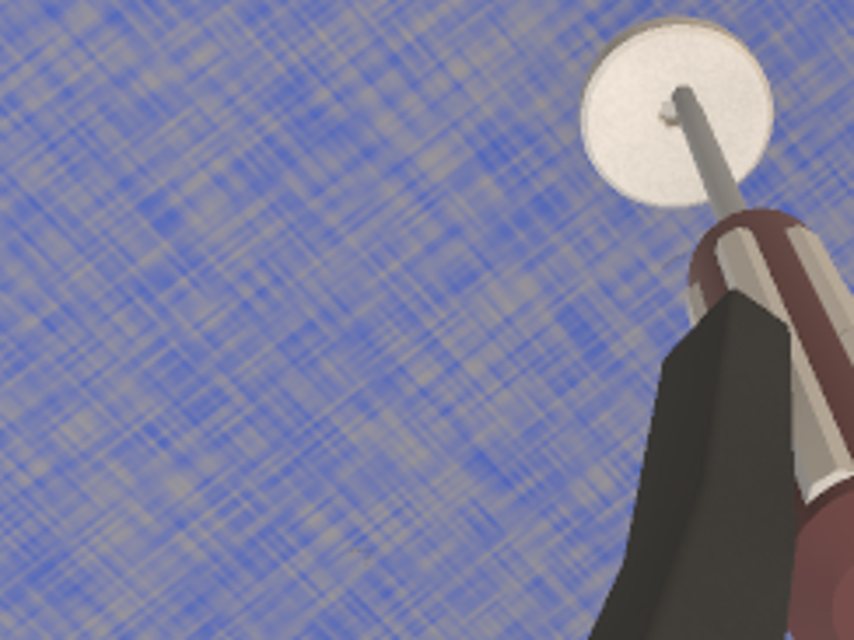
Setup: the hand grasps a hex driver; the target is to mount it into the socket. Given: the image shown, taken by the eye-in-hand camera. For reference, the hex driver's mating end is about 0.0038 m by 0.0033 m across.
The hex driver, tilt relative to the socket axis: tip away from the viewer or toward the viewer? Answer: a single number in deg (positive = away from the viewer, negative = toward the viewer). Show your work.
If it were straight, the hex driver would be seen about 19° from end-on
It's seen about 14° from end-on
Its rear end leans 19 - 14 = 5° toward the viewer, so its tip points away from the viewer
So: 5

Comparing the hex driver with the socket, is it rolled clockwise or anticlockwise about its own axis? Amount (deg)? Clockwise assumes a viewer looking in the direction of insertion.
Unclear from this view: somewhere between 25° clockwise and 10° anticlockwise. A closer look or another angle would help.

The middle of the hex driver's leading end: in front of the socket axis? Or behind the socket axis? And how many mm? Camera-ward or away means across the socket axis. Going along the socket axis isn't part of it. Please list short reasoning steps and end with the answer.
Tip at [683, 96], socket at [674, 114]
Gap along the axis ≈ 1.3 mm
Pushed straight in, it lands at [682, 93]
Its miss has a component of 16.8 px toward the viewer
Scale that way ≈ 6.25 px/mm
Offset = 16.8 / 6.25 = 2.7 mm
So: In front, 2.7 mm

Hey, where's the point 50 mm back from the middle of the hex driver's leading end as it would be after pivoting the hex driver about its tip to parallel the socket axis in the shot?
[729, 221]

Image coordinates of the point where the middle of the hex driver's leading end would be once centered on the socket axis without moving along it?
[675, 117]
